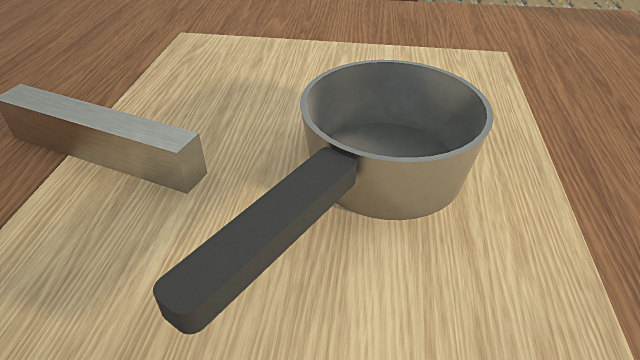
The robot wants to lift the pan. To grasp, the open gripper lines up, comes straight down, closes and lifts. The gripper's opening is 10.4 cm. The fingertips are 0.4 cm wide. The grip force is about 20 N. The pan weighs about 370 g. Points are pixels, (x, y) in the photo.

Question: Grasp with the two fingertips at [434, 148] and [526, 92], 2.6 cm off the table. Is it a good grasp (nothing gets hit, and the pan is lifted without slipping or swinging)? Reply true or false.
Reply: false
